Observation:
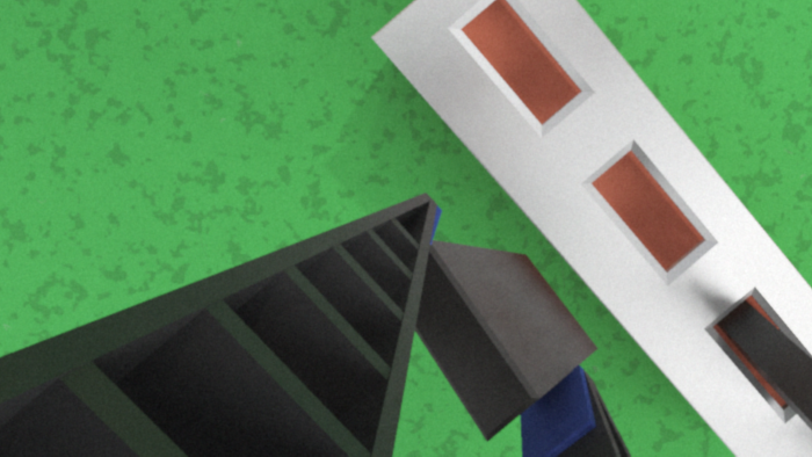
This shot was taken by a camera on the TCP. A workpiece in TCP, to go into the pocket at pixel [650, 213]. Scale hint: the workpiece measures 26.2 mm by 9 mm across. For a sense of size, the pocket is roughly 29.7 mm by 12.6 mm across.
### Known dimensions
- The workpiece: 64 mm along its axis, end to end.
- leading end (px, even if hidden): (546, 312)
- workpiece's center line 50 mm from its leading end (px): (483, 328)
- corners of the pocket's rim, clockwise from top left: (592, 184), (632, 150), (708, 241), (668, 275)
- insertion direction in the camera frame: [-0.06, -0.09, 0.99]
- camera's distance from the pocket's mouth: 15.8 cm
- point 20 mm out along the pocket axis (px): (678, 237)
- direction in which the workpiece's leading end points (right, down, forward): [0.26, 0.24, 0.93]
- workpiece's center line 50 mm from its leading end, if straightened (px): (589, 446)
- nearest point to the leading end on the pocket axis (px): (659, 221)
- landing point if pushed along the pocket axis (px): (542, 300)

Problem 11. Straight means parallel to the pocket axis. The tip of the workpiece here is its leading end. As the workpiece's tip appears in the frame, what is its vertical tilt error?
Tip tilted down

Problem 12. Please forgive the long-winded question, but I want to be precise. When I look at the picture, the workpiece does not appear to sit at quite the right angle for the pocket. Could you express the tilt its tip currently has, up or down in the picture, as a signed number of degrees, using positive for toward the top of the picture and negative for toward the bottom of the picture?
-19°

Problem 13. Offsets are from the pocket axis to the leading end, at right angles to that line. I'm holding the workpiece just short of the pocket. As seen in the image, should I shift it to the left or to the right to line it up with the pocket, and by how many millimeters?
To the right, 26 mm

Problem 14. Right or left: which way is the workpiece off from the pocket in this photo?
It's off to the left.

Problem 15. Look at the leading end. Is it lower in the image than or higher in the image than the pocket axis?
lower

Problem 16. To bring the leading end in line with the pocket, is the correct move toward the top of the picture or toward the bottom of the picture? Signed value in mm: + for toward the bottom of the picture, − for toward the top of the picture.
-21

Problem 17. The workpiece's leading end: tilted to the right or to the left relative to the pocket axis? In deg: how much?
right, 19°
